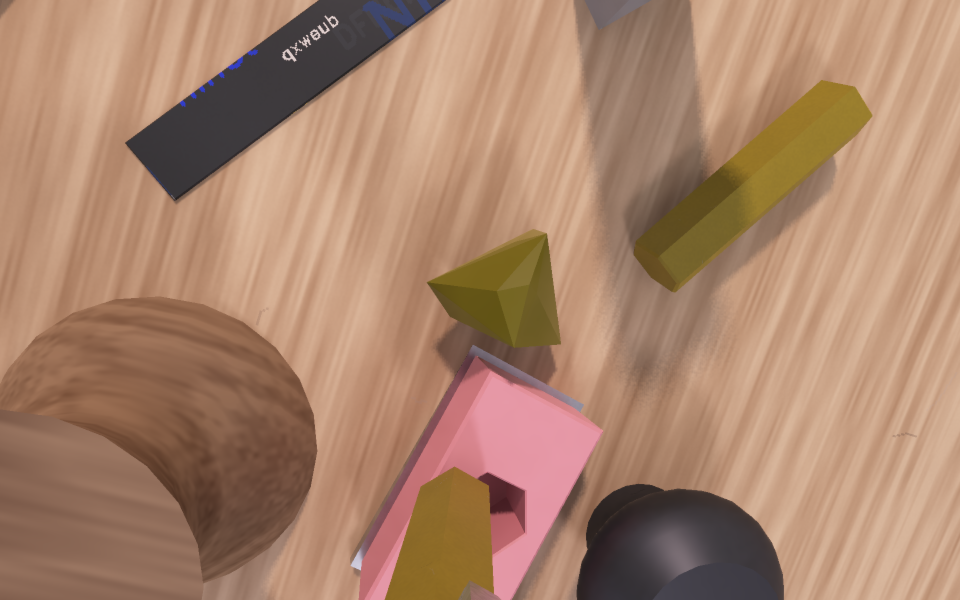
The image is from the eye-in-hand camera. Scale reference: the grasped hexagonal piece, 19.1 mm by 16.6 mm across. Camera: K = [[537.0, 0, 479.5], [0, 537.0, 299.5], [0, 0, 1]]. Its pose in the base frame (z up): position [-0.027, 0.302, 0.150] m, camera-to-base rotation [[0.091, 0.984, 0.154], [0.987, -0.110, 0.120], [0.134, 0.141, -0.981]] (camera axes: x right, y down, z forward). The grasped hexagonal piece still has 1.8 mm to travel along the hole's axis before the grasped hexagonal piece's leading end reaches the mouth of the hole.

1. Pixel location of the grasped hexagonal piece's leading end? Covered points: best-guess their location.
[455, 504]
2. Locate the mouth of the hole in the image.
[488, 516]
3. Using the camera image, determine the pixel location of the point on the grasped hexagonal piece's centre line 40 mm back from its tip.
[444, 594]
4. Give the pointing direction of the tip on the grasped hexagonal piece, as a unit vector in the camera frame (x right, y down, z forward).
[0.00, 0.00, 1.00]
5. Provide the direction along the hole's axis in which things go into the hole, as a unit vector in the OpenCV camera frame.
[-0.17, -0.07, 0.98]
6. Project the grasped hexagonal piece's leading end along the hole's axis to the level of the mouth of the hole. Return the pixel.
[454, 501]
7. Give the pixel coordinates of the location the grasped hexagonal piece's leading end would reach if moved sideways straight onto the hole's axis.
[489, 519]
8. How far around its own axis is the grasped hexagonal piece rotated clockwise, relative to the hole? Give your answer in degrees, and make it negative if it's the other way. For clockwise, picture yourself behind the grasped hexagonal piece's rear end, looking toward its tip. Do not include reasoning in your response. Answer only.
0
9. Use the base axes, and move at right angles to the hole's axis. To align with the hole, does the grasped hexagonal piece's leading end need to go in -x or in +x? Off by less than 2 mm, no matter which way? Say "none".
+x
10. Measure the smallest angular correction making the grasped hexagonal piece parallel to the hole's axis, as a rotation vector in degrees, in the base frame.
[-9, 5, -1]
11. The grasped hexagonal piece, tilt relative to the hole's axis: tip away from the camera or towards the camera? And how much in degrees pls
Away, 7 degrees
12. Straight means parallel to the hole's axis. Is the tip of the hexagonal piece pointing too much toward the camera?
No
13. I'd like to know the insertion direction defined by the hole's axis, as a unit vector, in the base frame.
[0.06, -0.05, -1.00]
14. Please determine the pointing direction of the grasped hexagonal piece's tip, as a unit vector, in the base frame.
[0.15, 0.12, -0.98]
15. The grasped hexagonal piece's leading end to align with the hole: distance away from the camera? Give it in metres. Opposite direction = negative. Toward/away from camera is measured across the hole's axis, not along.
0.0069
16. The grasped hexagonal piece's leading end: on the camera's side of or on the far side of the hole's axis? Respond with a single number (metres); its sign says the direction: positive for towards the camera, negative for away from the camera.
0.0069
